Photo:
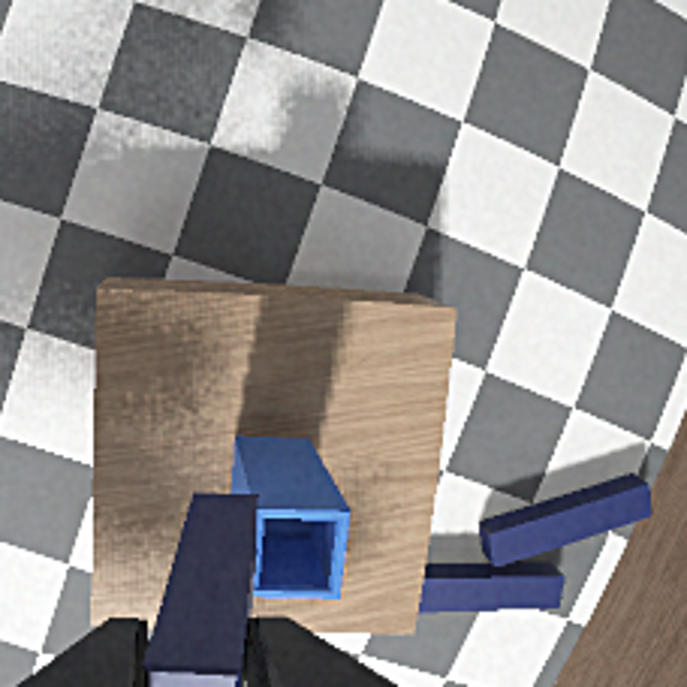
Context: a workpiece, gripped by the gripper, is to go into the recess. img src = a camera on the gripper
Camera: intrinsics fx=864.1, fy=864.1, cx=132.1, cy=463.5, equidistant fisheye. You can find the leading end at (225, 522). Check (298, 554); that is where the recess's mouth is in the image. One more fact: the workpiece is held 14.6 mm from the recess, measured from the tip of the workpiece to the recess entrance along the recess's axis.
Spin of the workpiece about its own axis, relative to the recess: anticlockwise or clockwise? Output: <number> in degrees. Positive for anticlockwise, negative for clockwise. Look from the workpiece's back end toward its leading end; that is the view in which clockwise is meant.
3.1

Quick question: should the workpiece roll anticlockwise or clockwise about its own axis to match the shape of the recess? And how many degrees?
Clockwise, 3.1°

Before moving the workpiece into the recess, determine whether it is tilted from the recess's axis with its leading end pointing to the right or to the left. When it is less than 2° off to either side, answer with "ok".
Right

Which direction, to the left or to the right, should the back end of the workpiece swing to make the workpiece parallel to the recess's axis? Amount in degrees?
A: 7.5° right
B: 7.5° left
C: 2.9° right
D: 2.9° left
A

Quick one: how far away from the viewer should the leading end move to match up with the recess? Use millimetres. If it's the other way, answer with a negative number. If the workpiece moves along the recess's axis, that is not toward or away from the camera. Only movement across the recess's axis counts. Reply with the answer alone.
20.6

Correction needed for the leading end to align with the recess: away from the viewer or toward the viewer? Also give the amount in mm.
Away, 20.6 mm

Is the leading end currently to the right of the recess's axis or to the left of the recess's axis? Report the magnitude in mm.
Left, 16.8 mm

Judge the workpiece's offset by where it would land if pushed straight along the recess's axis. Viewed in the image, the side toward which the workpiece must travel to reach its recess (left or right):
Right

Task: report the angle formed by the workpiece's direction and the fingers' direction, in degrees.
8.5°

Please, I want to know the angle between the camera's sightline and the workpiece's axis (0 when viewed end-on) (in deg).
23.2°

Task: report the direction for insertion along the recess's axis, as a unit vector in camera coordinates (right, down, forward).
[0.05, -0.28, 0.96]

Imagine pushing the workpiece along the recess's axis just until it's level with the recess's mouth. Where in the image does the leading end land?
(222, 504)

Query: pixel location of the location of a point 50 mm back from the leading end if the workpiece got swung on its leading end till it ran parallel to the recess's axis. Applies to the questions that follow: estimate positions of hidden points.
(238, 607)
